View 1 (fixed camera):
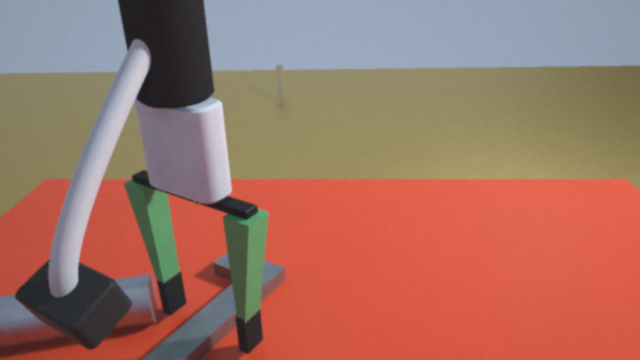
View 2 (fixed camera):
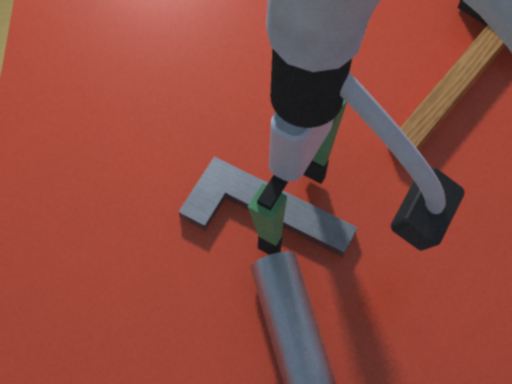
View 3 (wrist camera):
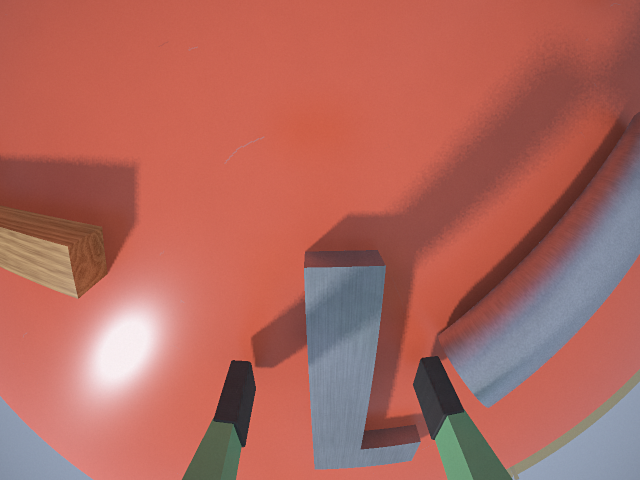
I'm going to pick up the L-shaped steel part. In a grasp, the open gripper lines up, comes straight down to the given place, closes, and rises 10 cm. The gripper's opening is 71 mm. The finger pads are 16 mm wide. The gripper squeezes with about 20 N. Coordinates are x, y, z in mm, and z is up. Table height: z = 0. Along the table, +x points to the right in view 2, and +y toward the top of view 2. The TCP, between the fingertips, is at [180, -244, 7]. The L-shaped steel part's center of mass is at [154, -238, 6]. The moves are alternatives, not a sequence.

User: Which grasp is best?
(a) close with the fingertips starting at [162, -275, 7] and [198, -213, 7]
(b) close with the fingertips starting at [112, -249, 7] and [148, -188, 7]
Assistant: (a)

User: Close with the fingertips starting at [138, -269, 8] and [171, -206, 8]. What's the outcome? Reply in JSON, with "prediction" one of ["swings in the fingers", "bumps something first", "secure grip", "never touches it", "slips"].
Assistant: {"prediction": "secure grip"}

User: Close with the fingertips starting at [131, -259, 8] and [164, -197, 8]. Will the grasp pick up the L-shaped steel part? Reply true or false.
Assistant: true

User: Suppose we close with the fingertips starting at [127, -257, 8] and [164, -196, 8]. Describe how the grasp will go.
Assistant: It's held firmly, and lifts cleanly.

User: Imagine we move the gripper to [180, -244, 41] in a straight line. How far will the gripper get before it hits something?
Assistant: All the way

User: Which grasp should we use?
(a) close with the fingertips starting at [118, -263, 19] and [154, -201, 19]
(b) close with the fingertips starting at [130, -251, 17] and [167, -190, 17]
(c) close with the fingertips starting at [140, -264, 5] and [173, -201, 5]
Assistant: (c)
